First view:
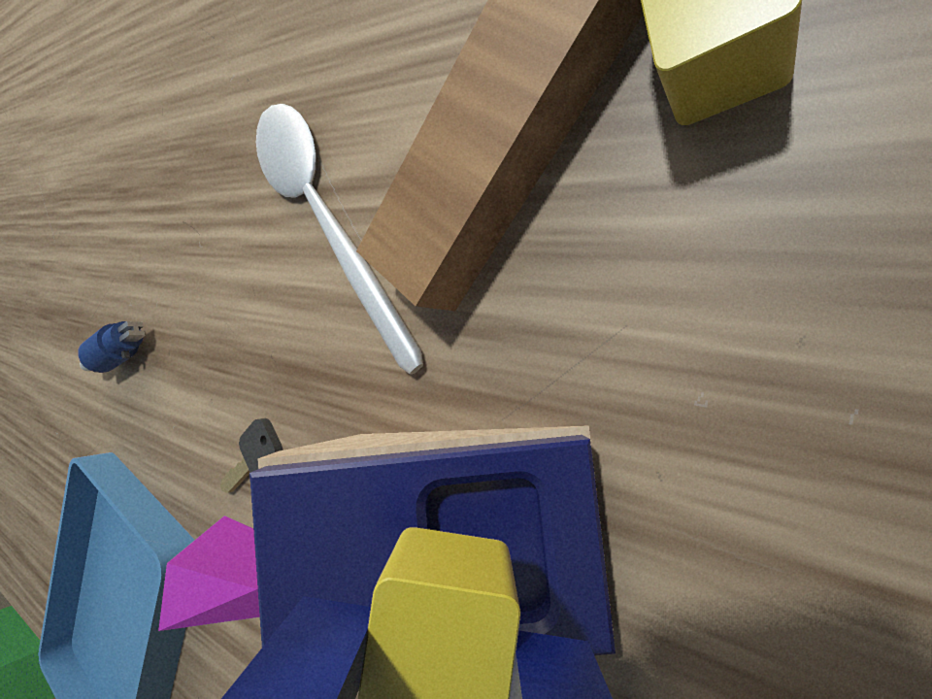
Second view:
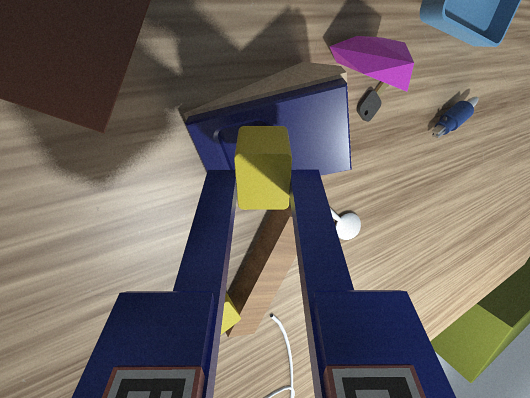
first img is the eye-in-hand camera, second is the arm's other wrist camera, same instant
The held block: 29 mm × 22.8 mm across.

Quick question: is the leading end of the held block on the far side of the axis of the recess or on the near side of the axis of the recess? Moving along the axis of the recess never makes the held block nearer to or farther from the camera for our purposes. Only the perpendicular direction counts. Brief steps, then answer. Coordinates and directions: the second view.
The second view: leading end at [263, 153], recess at [248, 154]
The first view: leading end at [446, 605], recess at [487, 556]
Let g be the gap along the axis, d the offset away from the second view's camera, and s the offset to the right in the second view
s ≈ 7.5 mm
In the second view it looks -1.0 mm out along the axis: 0.5 g + 0.87 d - 0.04 s = -1.0
In the first view it looks 8.7 mm out along the axis: 0.34 g - 0.91 d - 0.23 s = 8.7
Solving: g = 11.2 mm, d = -7.3 mm
Answer: near side
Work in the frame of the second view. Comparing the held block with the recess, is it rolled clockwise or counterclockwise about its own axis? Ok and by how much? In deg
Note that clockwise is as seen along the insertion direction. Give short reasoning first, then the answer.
Across its leading end, its midline runs from [240, 153] to [286, 153]
Matched to the recess, that would run from [241, 158] to [286, 148]
So it's rolled about 14° clockwise
Answer: clockwise, 14°
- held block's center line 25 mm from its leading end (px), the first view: [435, 682]
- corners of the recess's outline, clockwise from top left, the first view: [422, 489], [538, 478], [554, 625], [436, 636]
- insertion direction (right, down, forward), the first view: [0.03, 0.06, 1.00]
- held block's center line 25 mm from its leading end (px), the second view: [263, 183]
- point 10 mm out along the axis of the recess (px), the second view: [247, 164]
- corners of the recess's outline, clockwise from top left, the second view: [214, 132], [265, 120], [279, 174], [234, 183]
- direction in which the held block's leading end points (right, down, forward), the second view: [-0.01, -0.63, 0.78]
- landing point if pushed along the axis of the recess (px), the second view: [263, 142]
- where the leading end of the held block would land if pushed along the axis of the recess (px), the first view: [449, 581]
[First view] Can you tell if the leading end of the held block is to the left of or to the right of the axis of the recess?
left
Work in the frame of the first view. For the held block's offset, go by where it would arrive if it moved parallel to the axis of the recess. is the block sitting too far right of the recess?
no
